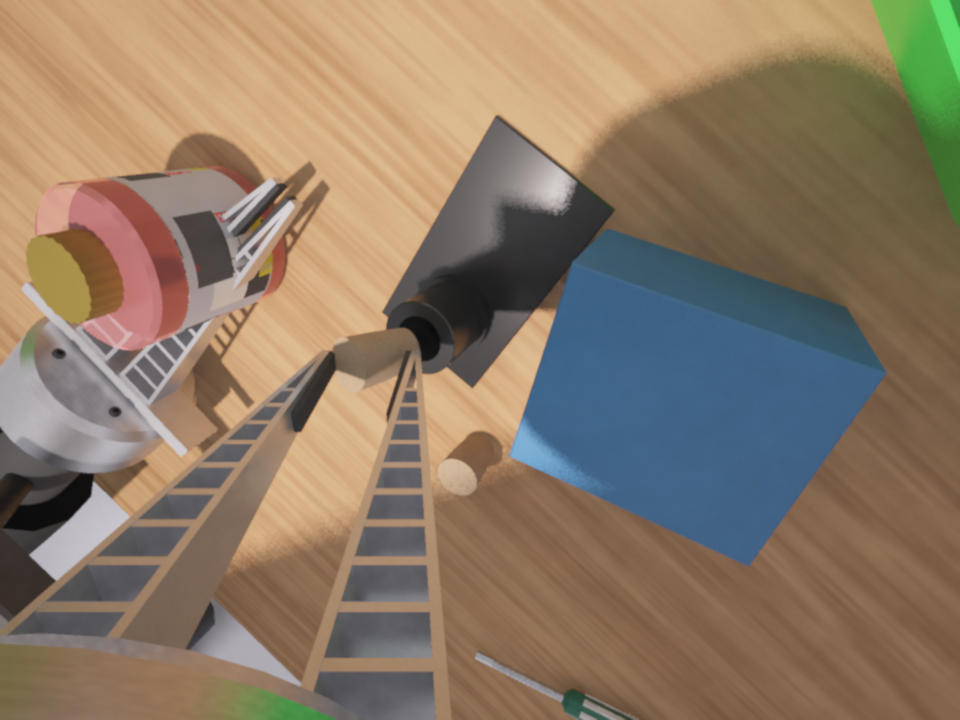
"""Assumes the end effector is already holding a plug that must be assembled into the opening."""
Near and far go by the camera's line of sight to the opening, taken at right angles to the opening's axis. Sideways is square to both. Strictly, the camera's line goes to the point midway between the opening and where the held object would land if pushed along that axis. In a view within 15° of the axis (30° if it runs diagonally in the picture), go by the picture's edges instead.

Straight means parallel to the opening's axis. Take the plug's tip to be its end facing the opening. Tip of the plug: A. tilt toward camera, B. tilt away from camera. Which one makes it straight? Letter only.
B
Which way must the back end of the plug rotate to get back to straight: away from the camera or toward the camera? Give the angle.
Toward the camera, 12°
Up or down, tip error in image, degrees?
Down 16°
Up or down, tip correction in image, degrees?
Up 16°
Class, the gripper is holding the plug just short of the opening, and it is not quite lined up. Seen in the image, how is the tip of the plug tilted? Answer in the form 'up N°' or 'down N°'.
down 16°
